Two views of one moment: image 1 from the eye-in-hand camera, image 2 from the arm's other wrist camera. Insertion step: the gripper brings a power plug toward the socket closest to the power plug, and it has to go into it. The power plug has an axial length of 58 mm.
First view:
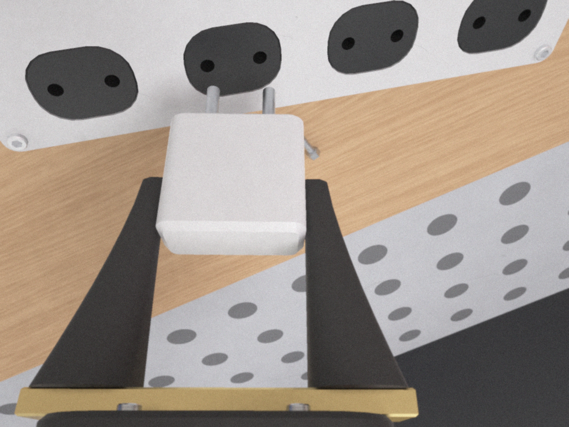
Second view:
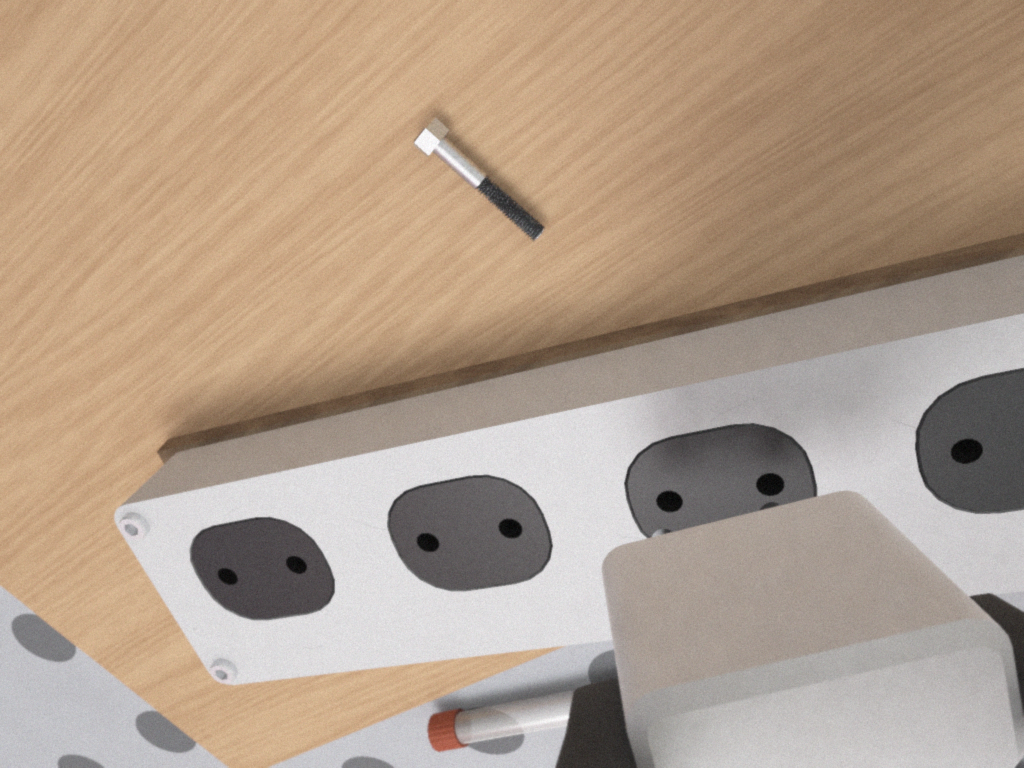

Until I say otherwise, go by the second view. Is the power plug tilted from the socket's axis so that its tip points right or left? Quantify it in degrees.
11 deg left
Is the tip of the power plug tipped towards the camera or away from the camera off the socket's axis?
Away
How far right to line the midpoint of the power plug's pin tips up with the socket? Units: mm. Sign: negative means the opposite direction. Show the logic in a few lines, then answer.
Tip at (716, 526), socket at (718, 493)
Gap along the axis ≈ 13.5 mm
Pushed straight in, it lands at (715, 483)
Its miss has a component of 3.5 px left
Scale that way ≈ 5.45 px/mm
Offset = 3.5 / 5.45 = 0.6 mm
Answer: 0.6
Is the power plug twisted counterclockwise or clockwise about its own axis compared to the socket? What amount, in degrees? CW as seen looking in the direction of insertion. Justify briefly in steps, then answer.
Across its tip, its midline runs from (651, 542) to (782, 509)
Matched to the socket, that would run from (652, 544) to (782, 507)
So it's rolled about 2° clockwise
Answer: 2 deg clockwise
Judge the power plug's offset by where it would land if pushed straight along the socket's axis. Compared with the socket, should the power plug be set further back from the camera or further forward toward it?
Further back
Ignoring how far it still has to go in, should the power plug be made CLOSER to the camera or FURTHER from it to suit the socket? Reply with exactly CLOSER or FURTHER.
FURTHER
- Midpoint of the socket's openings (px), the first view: (233, 61)
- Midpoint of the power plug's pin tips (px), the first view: (241, 89)
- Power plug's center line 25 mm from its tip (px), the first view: (238, 148)
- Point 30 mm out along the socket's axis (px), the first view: (248, 115)
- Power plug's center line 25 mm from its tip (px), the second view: (752, 595)
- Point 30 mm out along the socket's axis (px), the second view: (723, 600)
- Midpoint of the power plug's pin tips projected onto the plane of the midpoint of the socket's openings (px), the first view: (235, 67)
